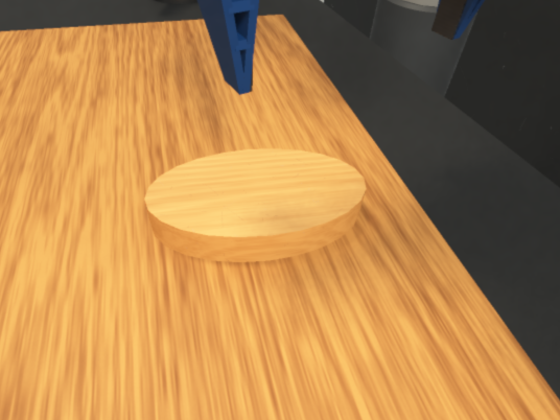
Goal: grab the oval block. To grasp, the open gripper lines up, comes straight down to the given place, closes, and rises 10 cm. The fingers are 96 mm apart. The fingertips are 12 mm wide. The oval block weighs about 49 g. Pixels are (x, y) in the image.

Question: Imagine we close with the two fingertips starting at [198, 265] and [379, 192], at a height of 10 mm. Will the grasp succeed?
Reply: No
